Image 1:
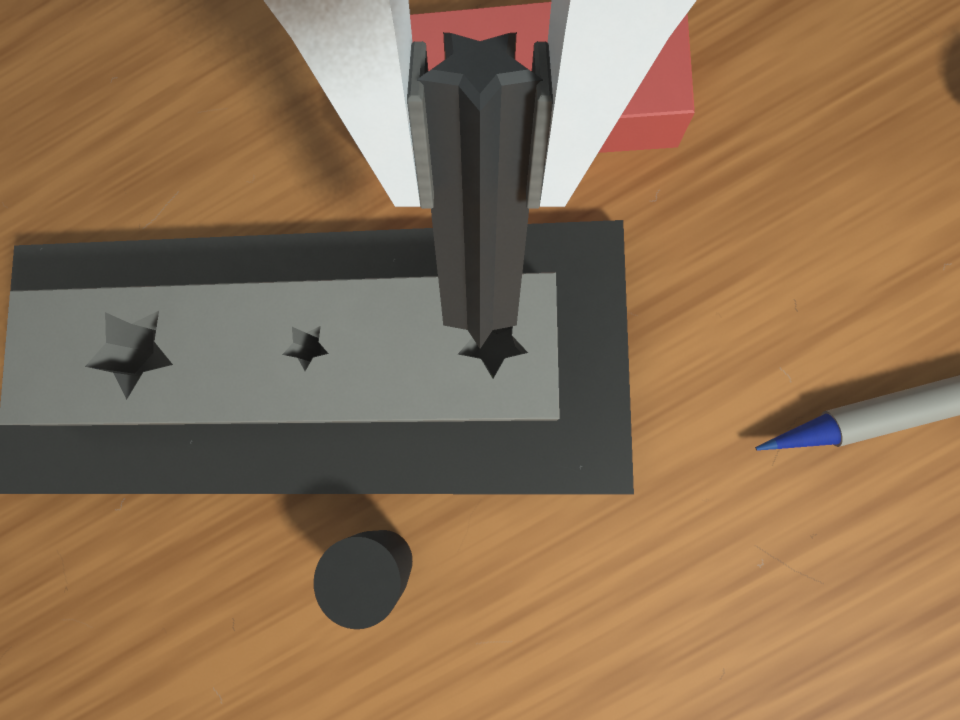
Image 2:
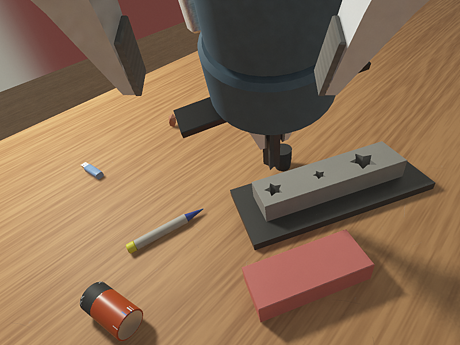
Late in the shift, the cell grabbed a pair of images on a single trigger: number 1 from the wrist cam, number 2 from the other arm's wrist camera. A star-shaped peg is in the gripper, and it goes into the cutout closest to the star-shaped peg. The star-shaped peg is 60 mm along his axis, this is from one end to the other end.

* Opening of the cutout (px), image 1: (492, 342)
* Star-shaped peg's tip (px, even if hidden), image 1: (479, 317)
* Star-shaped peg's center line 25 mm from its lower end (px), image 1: (479, 242)
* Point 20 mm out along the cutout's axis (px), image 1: (486, 329)
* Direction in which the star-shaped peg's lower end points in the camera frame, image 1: [0.00, 0.46, 0.89]
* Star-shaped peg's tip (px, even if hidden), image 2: (272, 163)
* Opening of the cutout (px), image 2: (273, 189)
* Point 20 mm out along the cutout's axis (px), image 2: (272, 174)
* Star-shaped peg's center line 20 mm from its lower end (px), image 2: (271, 152)
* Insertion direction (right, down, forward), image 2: [0.15, 0.76, 0.64]
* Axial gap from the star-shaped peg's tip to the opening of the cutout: 34.7 mm
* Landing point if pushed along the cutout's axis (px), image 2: (273, 189)
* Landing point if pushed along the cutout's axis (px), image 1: (492, 341)

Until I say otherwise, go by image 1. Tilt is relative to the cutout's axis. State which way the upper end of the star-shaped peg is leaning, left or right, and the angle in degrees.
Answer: Right, 5 degrees

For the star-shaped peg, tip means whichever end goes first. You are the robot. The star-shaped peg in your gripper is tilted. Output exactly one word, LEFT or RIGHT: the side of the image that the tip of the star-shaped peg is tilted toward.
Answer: LEFT

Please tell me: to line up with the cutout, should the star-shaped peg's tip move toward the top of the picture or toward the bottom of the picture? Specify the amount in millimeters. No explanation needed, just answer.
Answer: 0.1 mm down

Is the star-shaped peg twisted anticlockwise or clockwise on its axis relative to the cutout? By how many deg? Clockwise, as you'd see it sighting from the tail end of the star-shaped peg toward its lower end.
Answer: 0 degrees

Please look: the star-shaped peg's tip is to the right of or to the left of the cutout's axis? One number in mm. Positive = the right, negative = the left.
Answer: 0.0

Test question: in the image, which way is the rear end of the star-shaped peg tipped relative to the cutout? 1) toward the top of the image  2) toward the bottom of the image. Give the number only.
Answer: 1

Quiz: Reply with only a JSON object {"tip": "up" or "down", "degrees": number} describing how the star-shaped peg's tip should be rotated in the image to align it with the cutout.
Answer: {"tip": "up", "degrees": 21}
